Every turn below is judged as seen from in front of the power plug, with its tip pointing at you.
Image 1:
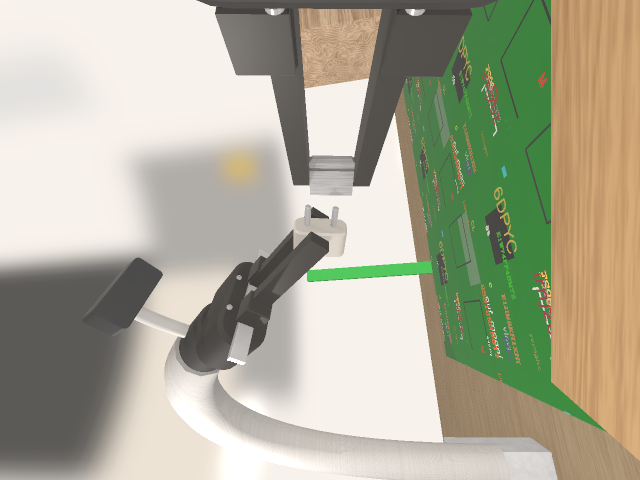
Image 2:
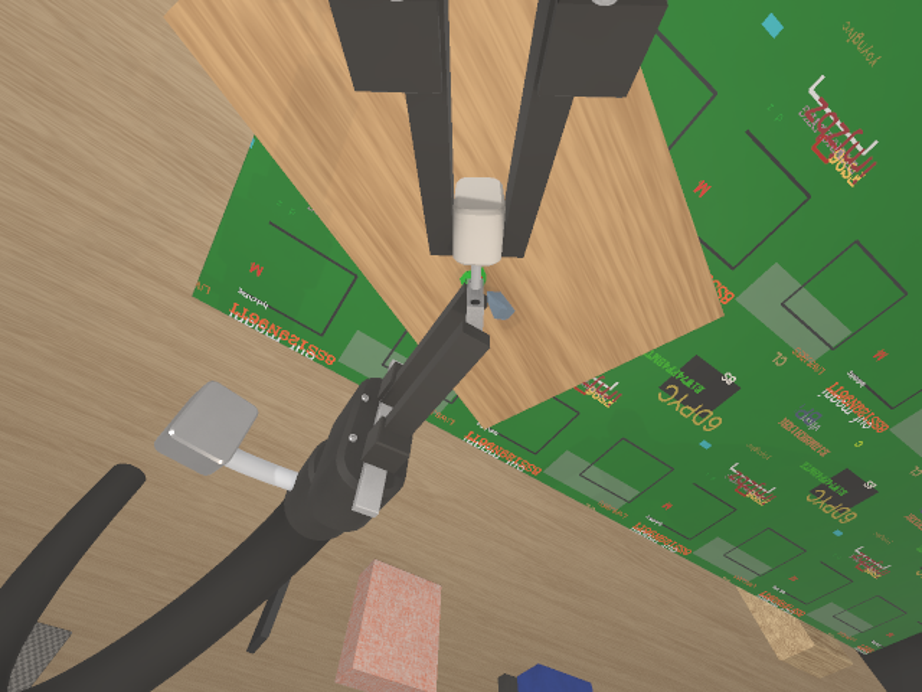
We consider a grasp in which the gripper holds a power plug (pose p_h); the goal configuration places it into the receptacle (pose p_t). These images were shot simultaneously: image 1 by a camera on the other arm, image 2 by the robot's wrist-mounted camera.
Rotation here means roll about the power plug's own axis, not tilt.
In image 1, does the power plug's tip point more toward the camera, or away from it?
Toward
